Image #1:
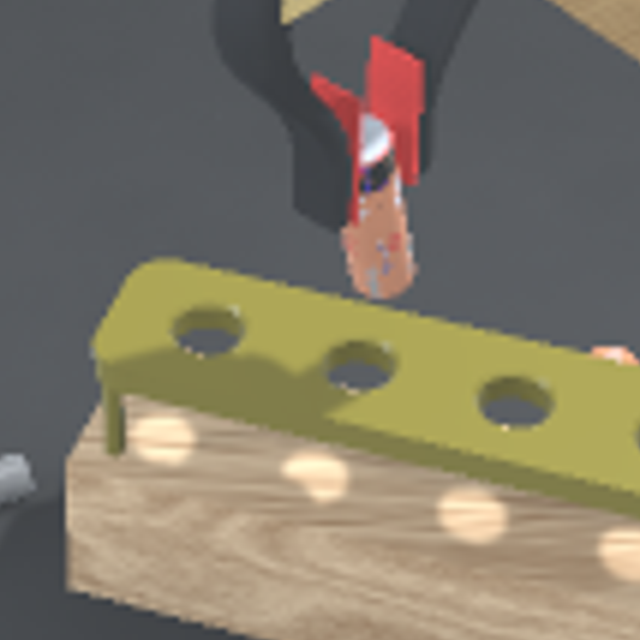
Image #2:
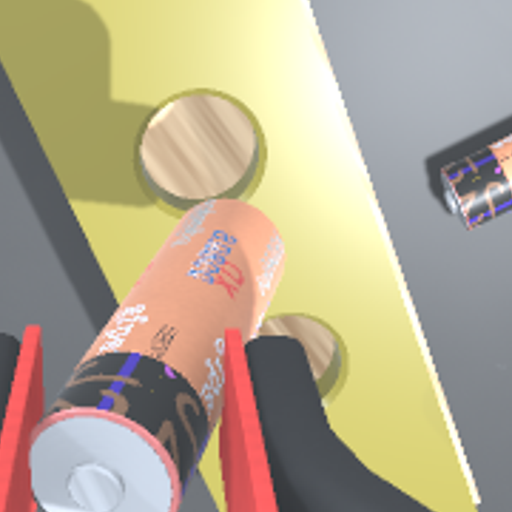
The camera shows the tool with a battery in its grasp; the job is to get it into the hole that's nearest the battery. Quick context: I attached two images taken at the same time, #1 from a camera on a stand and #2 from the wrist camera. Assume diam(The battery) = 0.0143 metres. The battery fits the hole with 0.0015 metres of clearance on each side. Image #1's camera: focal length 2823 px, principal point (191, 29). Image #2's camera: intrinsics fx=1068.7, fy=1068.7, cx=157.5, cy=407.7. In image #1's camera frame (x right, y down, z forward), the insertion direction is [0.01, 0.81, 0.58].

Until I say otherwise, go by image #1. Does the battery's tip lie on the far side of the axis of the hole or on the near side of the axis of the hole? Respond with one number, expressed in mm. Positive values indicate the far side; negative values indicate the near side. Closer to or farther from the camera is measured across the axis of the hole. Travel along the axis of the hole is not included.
-1.0
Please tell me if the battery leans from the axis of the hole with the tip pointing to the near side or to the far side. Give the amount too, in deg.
16 degrees to the far side
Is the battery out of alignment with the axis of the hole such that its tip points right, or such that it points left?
Right
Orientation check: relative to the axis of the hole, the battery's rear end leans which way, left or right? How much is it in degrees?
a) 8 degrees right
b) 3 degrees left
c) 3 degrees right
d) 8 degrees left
d
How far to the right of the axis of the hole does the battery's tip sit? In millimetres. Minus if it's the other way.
+4.7
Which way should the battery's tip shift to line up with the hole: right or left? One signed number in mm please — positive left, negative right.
+4.7
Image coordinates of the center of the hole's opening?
(359, 362)
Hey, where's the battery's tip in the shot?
(383, 272)
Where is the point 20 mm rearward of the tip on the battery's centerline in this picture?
(373, 221)
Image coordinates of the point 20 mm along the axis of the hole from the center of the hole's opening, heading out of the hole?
(361, 296)
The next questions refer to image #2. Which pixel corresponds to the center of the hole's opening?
(200, 157)
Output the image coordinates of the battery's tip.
(228, 252)
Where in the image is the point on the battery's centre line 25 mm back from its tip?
(175, 346)
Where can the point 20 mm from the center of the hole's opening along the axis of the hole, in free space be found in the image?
(208, 198)
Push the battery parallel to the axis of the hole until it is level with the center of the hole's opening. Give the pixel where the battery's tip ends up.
(213, 186)
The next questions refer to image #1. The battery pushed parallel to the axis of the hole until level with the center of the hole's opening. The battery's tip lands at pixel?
(379, 366)
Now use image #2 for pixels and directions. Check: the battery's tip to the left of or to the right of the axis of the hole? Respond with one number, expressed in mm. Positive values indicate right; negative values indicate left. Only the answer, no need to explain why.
+1.1
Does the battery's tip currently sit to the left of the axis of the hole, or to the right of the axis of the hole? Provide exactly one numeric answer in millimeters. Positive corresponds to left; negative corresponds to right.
-1.1
